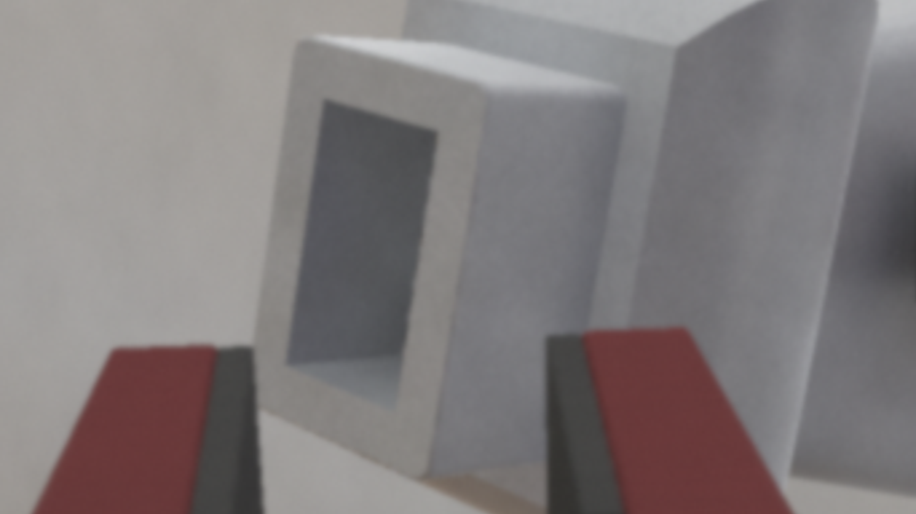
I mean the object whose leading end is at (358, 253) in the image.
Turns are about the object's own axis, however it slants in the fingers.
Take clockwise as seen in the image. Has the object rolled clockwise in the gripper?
Yes
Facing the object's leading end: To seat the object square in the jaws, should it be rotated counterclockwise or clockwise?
Counterclockwise
